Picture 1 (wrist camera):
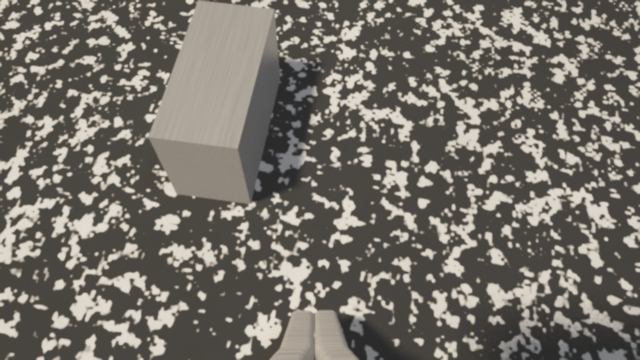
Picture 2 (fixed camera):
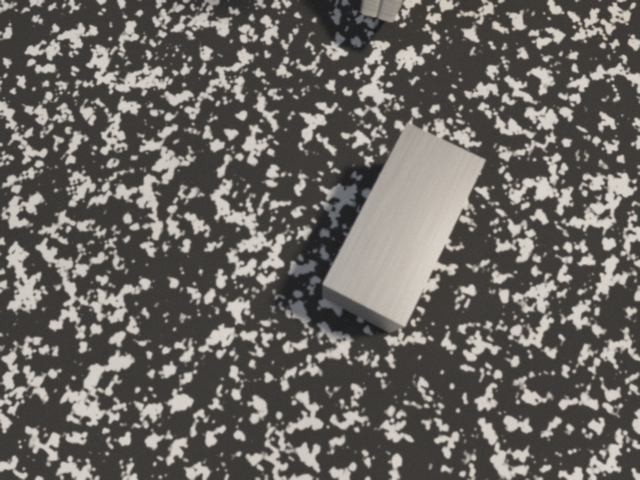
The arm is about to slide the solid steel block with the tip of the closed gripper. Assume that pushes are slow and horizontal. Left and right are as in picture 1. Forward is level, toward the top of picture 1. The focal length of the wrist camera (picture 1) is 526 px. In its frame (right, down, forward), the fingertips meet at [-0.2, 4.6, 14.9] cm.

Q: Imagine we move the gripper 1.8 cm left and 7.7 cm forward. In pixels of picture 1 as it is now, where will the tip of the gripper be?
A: [263, 120]

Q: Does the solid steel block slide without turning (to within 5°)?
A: Yes

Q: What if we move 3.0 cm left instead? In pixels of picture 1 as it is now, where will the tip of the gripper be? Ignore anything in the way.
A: [208, 342]

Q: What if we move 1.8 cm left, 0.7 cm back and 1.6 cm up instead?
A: [243, 358]
